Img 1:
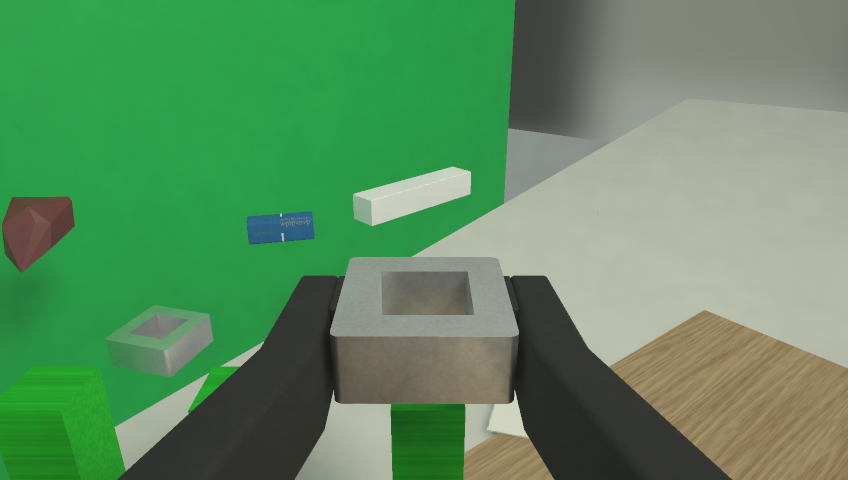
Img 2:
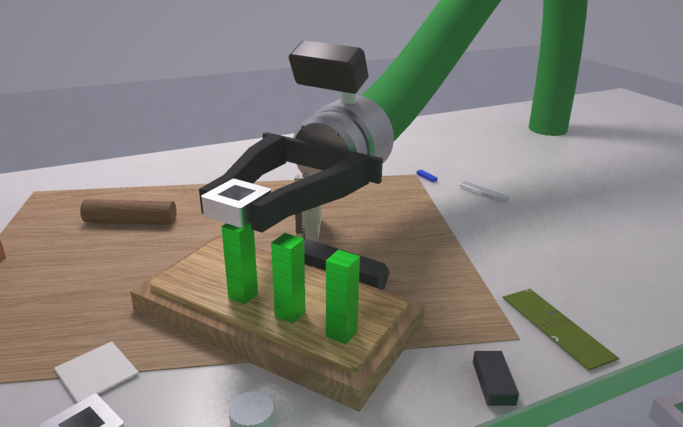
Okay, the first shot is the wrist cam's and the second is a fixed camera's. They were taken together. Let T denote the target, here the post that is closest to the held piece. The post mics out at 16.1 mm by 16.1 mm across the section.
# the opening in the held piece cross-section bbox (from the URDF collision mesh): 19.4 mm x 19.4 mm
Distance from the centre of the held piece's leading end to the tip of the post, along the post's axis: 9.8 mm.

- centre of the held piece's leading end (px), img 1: (424, 353)
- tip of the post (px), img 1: (427, 387)
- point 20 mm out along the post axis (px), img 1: (428, 310)
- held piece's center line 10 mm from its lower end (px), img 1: (424, 313)
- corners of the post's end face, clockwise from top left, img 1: (394, 366), (461, 366), (465, 410), (390, 410)
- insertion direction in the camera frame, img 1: [0.00, 0.92, 0.39]
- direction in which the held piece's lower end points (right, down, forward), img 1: [0.00, 0.92, 0.39]
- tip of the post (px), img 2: (237, 224)
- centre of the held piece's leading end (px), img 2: (238, 212)
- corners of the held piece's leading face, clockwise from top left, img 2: (202, 215), (235, 197), (273, 208), (242, 228)
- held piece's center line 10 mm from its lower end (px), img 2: (237, 199)
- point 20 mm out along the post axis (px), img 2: (235, 199)
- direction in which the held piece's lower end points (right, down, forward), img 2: [-0.01, 0.89, 0.46]
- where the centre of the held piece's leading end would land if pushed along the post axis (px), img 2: (239, 224)
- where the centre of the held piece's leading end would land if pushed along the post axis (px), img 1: (424, 390)
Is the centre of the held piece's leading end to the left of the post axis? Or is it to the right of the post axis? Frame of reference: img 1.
left
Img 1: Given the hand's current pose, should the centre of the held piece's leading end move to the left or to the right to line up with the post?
right
